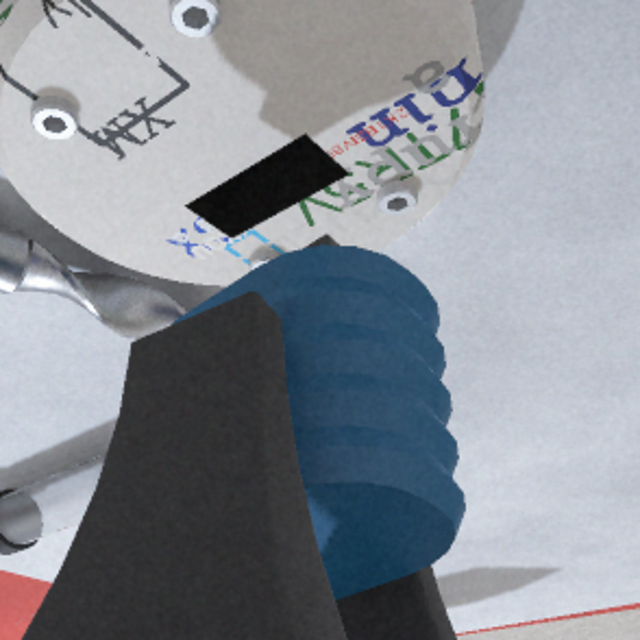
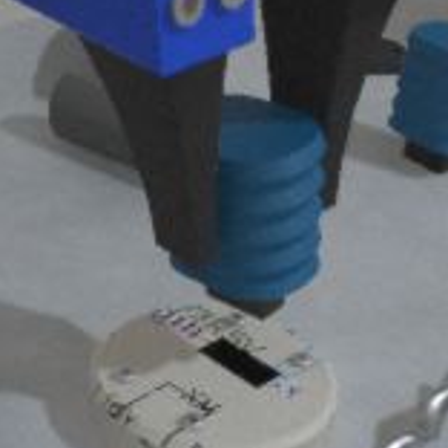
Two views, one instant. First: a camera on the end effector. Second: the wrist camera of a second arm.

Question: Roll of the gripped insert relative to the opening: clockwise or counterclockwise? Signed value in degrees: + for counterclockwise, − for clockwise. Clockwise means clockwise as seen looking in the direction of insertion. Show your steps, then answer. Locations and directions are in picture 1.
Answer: Across its tip, its midline runs from [240, 312] to [344, 248]
Matched to the opening, that would run from [239, 311] to [345, 250]
So it's rolled about 2° counterclockwise
Answer: +2
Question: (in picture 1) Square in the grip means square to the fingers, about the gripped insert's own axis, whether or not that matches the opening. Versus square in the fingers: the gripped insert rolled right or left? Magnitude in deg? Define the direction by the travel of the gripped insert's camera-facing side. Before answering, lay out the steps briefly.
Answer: Across its tip, its midline runs from [240, 312] to [344, 248]
Square in the fingers, that would run from [233, 306] to [351, 256]
So it's rolled about 11° left
Answer: left, 11 degrees
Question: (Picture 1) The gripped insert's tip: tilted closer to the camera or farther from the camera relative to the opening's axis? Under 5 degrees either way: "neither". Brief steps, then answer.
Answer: Tip at [290, 282]
20 mm back along its center line: [296, 423]
If it were straight, that would be at [298, 438]
The difference has a component of 12.2 px closer to the camera
At about 3.84 px/mm, that's 12.2 / 3.84 = 3.2 mm
Its back end leans asin(3.2 / 20) = 9° that way, so its tip points farther from the camera
Answer: farther
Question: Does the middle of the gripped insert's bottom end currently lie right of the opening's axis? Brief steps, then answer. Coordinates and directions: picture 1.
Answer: Tip at [290, 282], opening at [265, 190]
Gap along the axis ≈ 13.3 mm
Pushed straight in, it lands at [285, 188]
Its miss has a component of 20.1 px right
Scale that way ≈ 8.19 px/mm
Offset = 20.1 / 8.19 = 2.5 mm
Answer: yes
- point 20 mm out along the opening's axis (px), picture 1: [271, 334]
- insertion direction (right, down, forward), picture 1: [-0.04, -0.94, 0.33]
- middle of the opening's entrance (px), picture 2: [239, 362]
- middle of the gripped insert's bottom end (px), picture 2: [244, 301]
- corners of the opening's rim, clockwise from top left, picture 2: [196, 350], [223, 336], [283, 374], [256, 389]
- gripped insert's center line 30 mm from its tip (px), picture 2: [240, 158]
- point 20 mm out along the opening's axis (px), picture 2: [251, 278]
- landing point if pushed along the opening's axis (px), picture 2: [236, 356]
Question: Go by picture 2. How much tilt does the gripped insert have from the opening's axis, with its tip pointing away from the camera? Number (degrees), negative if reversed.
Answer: +3
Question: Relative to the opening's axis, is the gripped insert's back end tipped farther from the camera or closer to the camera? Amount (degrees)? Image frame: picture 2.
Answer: closer, 3 degrees
